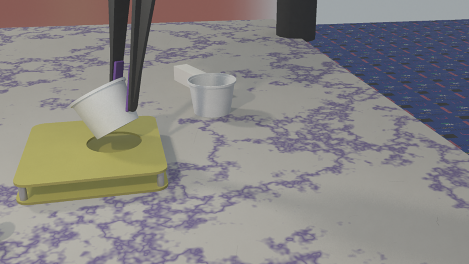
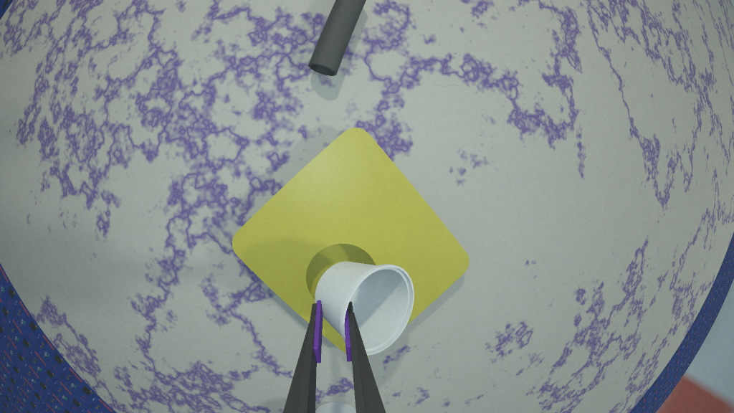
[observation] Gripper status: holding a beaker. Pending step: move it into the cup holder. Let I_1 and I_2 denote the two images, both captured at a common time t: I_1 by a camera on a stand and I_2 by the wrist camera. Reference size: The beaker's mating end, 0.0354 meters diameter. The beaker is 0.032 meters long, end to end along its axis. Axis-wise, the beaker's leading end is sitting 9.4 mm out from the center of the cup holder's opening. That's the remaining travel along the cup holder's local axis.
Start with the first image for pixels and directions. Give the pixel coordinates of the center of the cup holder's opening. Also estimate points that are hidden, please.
[114, 141]
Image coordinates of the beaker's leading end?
[118, 128]
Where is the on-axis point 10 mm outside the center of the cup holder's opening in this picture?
[113, 129]
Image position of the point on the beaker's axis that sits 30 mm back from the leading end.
[99, 94]
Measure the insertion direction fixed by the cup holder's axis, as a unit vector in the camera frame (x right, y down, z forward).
[0.00, 0.93, 0.37]
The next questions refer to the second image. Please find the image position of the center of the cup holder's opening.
[342, 278]
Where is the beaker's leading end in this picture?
[341, 291]
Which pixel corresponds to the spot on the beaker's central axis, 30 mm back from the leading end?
[378, 310]
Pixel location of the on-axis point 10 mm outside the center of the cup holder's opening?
[343, 284]
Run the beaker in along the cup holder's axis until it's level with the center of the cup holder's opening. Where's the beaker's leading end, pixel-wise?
[340, 285]
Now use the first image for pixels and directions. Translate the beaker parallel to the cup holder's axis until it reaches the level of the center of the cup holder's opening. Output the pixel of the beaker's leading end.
[119, 139]
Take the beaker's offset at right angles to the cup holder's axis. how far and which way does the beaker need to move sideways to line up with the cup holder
3.8 mm left
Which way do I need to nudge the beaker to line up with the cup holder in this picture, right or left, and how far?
Left, 3.8 mm
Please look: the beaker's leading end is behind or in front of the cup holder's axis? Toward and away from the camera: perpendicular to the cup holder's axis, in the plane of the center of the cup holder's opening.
Behind
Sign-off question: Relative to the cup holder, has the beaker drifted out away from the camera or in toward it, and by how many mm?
Out away from the camera, 2.7 mm
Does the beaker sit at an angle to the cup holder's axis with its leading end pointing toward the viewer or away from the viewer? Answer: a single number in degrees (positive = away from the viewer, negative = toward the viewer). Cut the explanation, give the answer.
-22
